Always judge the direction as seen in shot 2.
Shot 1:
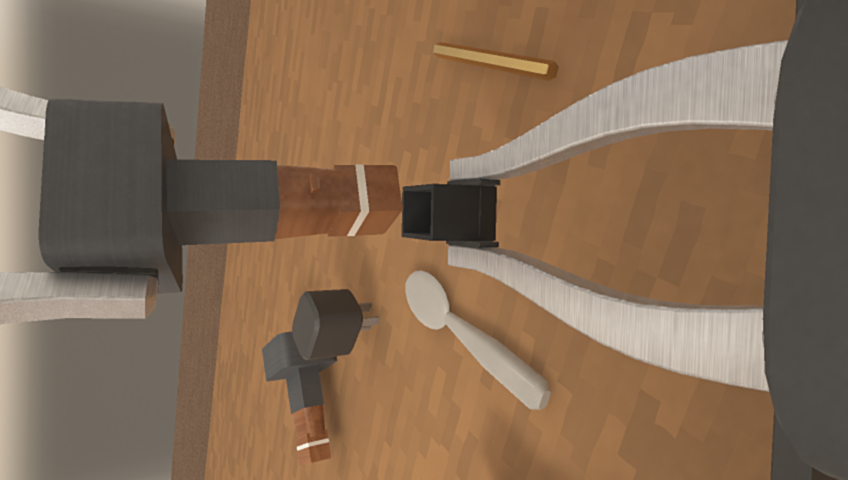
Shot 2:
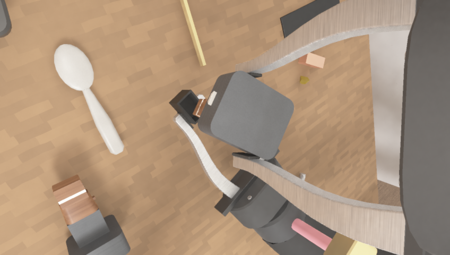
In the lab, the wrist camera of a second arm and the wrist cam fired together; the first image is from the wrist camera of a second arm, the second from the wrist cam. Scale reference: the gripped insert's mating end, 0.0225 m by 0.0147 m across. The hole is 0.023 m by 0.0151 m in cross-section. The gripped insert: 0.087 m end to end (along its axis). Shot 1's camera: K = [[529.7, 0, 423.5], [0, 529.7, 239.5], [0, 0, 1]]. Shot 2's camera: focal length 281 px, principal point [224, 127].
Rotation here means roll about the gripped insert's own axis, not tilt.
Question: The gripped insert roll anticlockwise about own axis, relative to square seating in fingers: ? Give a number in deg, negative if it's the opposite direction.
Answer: -24
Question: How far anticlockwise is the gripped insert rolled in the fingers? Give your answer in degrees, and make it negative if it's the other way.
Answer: -24
